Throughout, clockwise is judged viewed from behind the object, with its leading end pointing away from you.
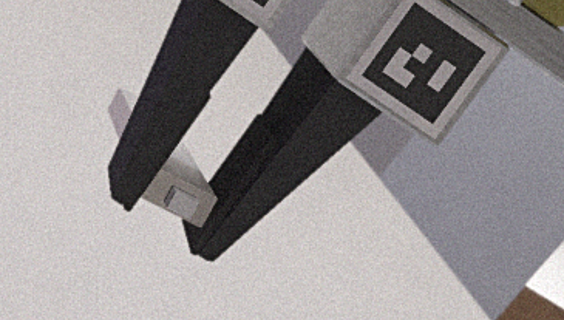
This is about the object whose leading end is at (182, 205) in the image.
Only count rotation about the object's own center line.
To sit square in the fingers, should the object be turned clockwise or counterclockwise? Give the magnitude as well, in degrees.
counterclockwise, 7°
